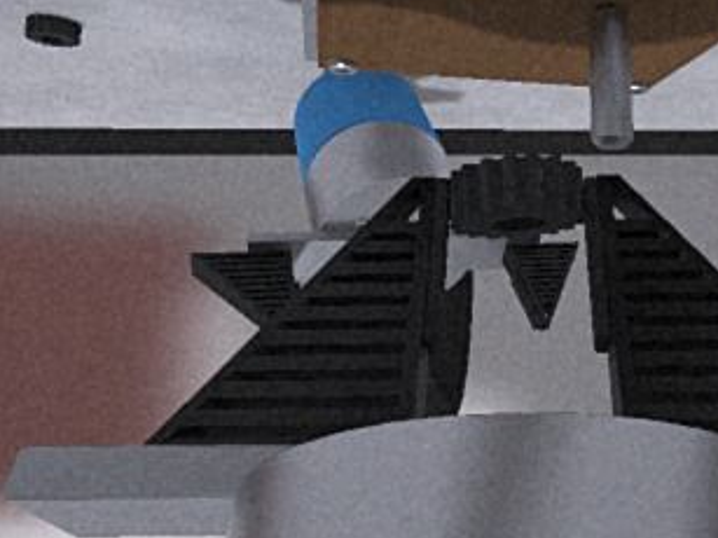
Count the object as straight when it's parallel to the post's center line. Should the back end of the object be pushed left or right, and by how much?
Left, 4°
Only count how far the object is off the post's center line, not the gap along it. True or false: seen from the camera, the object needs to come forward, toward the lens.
False
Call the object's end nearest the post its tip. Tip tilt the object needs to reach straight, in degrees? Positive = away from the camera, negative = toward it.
-7°
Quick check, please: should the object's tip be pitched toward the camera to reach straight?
Yes
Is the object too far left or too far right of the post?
left
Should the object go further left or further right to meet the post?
right
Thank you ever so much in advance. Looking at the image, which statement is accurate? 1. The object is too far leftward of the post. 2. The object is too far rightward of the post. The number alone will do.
1
